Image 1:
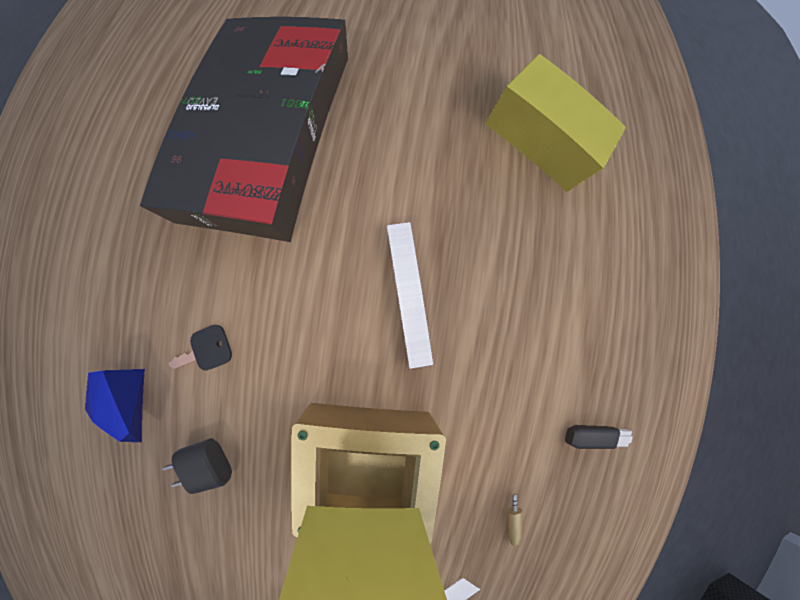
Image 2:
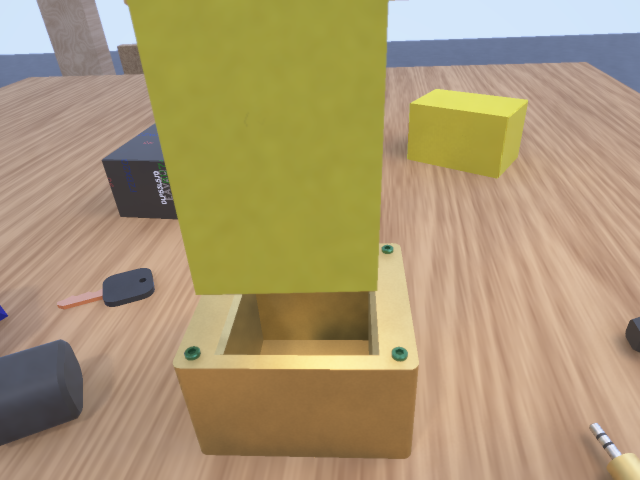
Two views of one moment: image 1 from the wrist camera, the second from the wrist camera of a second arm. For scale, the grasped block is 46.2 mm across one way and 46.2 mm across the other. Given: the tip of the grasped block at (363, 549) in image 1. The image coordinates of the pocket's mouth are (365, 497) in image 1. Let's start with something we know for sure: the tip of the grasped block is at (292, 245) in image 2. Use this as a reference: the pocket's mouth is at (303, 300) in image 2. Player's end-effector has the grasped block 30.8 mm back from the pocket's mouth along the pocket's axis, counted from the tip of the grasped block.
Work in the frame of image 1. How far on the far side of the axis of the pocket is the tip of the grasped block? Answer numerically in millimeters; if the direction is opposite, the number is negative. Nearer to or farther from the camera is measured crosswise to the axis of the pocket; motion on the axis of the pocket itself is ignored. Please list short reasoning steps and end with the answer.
Image 1: tip at (363, 549), pocket at (365, 497)
Image 2: tip at (292, 245), pocket at (303, 300)
Let g be the gap along the axis, d the offset away from image 1's camera, and s the offset to the right in image 1
s ≈ -0.3 mm
In image 1 it looks 24.6 mm out along the axis: 0.49 g + 0.87 d = 24.6
In image 2 it looks 16.6 mm out along the axis: 0.77 g - 0.64 d - 0.08 s = 16.6
Solving: g = 30.7 mm, d = 11.0 mm
Final answer: 11.0
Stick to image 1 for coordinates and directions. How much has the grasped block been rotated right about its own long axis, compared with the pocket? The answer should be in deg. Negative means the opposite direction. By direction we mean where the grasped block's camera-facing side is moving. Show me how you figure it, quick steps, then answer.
Across its tip, its midline runs from (312, 547) to (414, 548)
Matched to the pocket, that would run from (312, 545) to (413, 550)
So it's rolled about 3° left
Final answer: -3
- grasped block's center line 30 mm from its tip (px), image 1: (363, 595)
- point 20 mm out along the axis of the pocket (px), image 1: (364, 517)
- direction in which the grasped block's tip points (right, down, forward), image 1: [-0.08, 0.02, 1.00]
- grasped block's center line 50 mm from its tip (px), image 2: (277, 70)
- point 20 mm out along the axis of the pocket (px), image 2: (298, 254)
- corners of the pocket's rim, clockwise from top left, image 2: (250, 262), (368, 261), (372, 350), (222, 350)
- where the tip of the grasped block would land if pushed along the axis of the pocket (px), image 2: (300, 322)
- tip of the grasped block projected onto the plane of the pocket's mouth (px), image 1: (364, 514)
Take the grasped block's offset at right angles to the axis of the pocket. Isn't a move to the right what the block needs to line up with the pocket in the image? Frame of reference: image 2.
Yes
